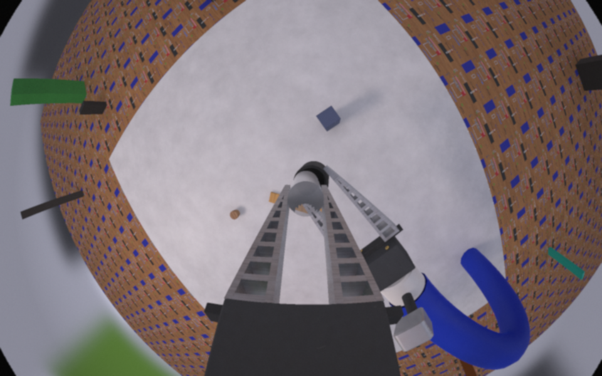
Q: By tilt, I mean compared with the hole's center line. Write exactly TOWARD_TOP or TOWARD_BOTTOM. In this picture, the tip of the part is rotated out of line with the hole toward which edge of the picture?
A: TOWARD_BOTTOM
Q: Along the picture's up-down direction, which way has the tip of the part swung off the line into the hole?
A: Downward
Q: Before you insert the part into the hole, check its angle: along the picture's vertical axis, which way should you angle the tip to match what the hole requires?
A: Up
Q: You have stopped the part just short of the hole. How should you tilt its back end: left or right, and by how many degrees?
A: Left, 7°
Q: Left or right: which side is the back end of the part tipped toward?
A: Right
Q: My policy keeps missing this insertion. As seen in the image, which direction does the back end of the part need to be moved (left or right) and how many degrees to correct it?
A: Left, 7 degrees
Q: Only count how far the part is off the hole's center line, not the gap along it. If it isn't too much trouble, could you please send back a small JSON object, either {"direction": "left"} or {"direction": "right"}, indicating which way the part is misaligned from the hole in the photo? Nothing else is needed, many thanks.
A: {"direction": "left"}
